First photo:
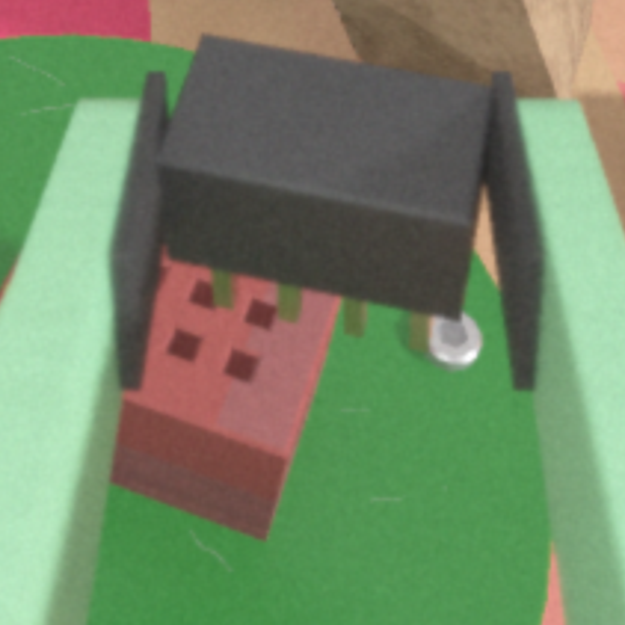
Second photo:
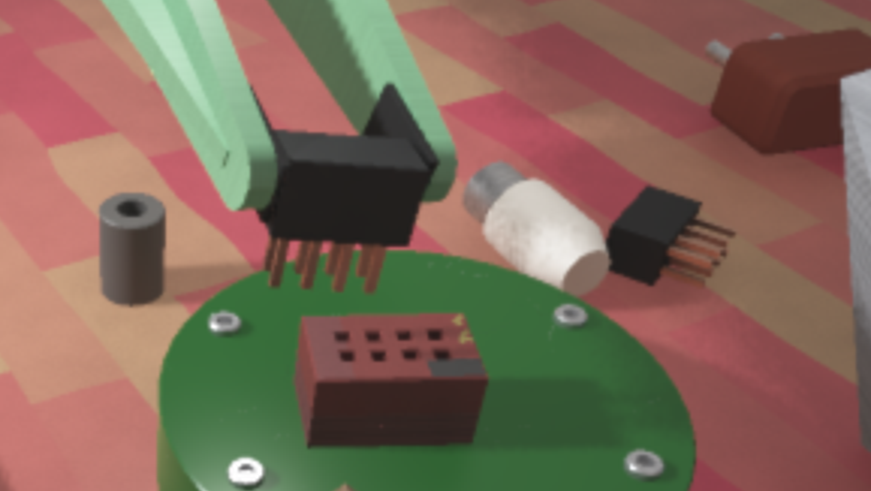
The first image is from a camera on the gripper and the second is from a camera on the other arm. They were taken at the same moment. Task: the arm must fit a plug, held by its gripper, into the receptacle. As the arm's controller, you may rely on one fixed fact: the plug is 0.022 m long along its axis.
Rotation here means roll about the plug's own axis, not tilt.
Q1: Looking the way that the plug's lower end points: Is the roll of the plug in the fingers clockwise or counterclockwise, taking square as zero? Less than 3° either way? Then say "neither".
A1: clockwise

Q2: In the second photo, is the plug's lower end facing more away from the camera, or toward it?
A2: away

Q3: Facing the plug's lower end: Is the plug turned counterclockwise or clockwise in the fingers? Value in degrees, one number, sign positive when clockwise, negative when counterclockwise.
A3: -12.9

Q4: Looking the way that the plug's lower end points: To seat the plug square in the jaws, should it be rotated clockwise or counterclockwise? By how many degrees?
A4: counterclockwise, 12.9°
